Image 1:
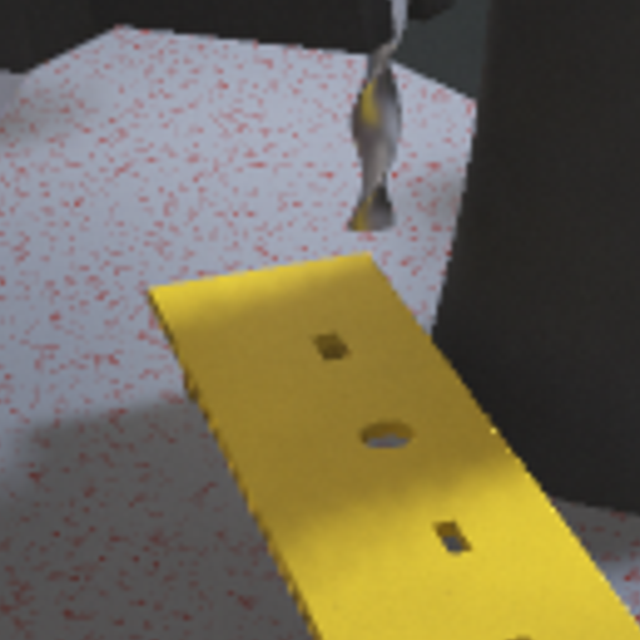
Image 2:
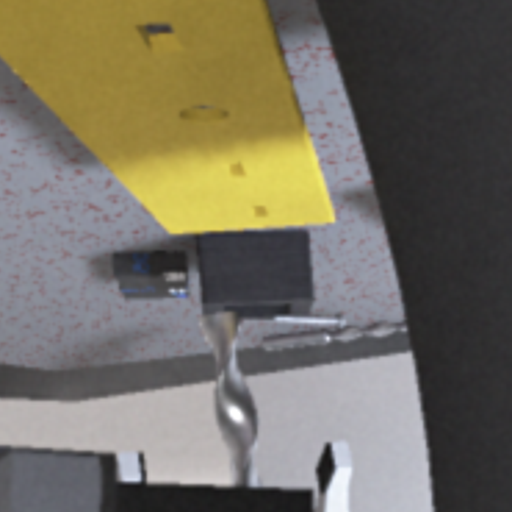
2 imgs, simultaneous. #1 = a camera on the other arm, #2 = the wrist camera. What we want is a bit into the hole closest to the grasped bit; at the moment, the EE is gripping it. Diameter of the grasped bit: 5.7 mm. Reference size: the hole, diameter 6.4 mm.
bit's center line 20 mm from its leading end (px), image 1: (378,62)
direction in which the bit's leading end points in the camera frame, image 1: [-0.06, 0.85, 0.53]
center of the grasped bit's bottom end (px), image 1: (370,226)
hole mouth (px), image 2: (204,115)
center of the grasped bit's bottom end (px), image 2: (218,314)
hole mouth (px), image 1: (387,434)
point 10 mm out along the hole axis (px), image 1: (382,359)

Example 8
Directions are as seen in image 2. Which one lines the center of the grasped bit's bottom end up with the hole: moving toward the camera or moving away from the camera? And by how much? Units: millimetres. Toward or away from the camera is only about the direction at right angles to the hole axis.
away, 0.5 mm
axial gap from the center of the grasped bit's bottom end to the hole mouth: 26.7 mm
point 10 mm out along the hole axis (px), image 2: (210,190)
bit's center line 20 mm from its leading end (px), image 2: (244,462)
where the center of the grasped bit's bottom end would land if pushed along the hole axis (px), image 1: (383,432)
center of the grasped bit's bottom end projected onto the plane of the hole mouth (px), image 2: (201,114)

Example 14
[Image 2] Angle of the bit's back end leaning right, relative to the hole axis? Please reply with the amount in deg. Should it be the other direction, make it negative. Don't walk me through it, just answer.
5

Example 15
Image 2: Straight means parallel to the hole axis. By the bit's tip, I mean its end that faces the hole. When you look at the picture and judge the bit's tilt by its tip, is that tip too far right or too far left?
The tip is too far left.
